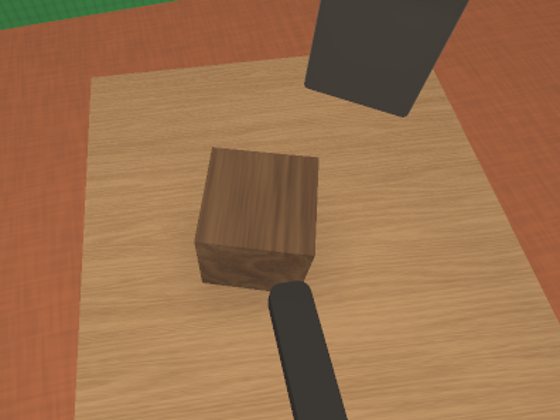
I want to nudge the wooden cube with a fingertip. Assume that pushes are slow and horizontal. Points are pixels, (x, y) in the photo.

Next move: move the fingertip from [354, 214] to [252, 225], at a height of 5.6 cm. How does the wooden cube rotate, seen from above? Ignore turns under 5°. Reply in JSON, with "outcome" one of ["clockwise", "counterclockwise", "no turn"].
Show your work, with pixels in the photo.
In the photo, it goes mostly left.
The center of mass is at [256, 224]. Projected to the push's height, it's at [258, 205].
The push's line passes below the center of mass.
Pushing left, below the center of mass, turns it clockwise.
Answer: {"outcome": "clockwise"}
